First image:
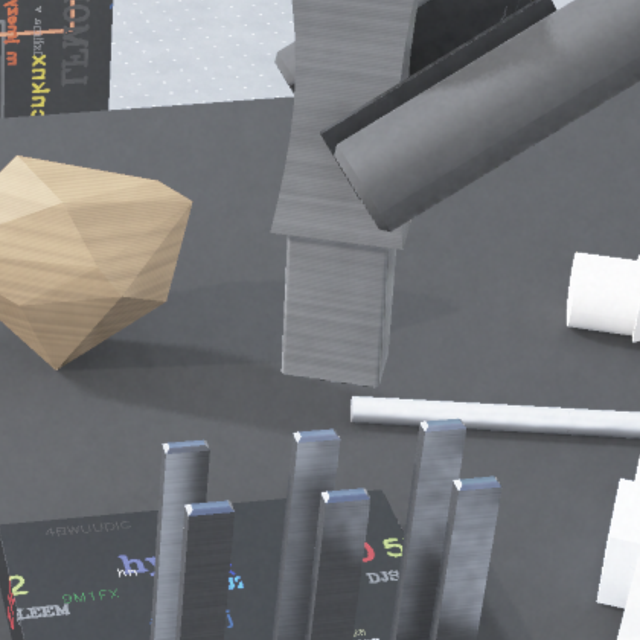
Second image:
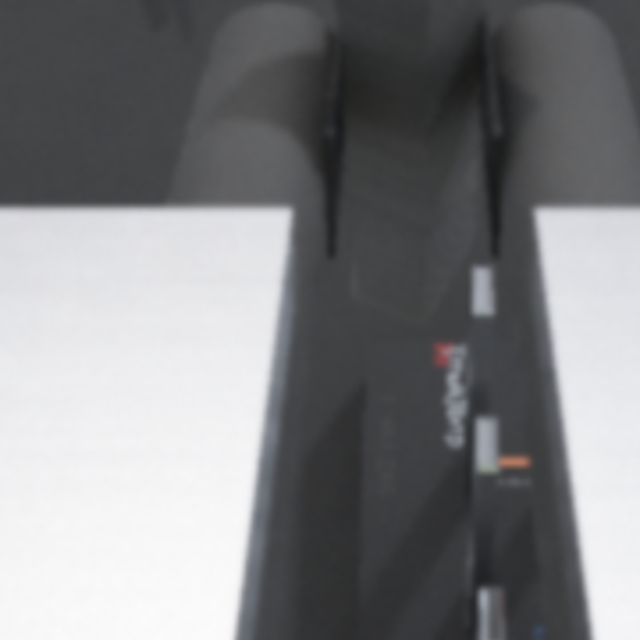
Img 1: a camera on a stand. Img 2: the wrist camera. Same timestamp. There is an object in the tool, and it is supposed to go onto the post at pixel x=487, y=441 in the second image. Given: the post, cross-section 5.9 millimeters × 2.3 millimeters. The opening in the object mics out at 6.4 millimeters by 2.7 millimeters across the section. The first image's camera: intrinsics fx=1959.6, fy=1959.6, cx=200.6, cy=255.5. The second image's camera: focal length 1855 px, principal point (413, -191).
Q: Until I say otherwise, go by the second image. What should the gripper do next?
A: Swing the object's top 3° nearer to the camera, pivoting on its leading end. Roll it 26° anticlockwise, as seen from its top. Move the object 8 mm to the right and 6 mm nearer to the camera. Then guide it straight on.
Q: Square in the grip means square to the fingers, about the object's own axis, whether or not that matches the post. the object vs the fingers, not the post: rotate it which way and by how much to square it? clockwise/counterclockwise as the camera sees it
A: counterclockwise, 26°
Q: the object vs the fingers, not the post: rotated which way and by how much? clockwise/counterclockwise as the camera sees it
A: clockwise, 26°
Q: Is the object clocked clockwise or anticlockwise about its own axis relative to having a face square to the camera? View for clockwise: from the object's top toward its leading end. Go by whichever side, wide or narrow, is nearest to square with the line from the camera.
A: clockwise
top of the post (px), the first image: (346, 492)
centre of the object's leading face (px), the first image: (335, 364)
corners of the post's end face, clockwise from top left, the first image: (327, 491), (362, 488), (365, 493), (329, 496)
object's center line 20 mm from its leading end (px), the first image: (344, 215)
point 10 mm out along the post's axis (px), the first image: (354, 427)
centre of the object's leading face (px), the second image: (413, 267)
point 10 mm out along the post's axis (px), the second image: (490, 398)
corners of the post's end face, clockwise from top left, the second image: (481, 419), (492, 419), (493, 464), (483, 464)
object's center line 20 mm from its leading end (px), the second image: (414, 146)
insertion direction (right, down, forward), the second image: [0.00, 0.68, 0.73]
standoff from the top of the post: 25 mm
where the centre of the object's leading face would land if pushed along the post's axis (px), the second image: (413, 385)
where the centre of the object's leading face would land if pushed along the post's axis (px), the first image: (316, 534)
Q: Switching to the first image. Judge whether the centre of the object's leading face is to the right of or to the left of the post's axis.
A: left
